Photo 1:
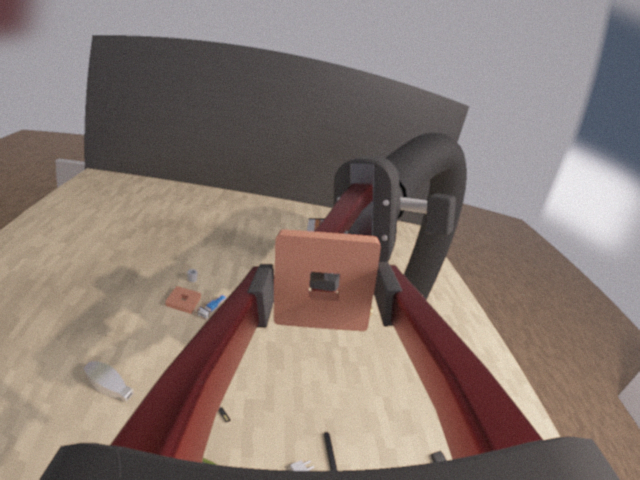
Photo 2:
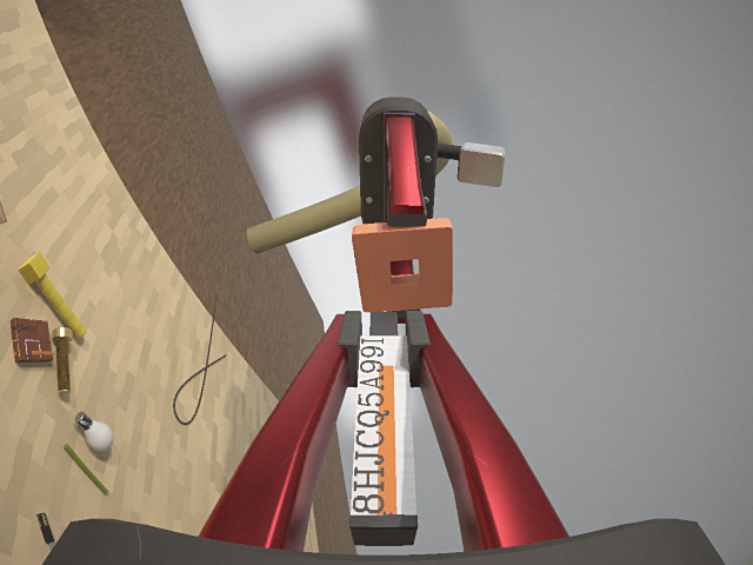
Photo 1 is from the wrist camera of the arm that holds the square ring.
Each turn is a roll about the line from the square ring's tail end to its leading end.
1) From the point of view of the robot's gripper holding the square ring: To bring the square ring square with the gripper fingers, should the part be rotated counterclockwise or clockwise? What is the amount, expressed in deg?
Counterclockwise, 5.1 degrees
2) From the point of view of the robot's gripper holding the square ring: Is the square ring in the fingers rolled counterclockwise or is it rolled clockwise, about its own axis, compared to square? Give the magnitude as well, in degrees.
Clockwise, 5.1 degrees
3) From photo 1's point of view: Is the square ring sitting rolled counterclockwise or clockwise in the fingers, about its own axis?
Clockwise
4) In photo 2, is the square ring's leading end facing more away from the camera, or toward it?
Toward
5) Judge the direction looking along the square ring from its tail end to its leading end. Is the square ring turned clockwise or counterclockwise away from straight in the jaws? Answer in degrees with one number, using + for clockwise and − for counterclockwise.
+5.1
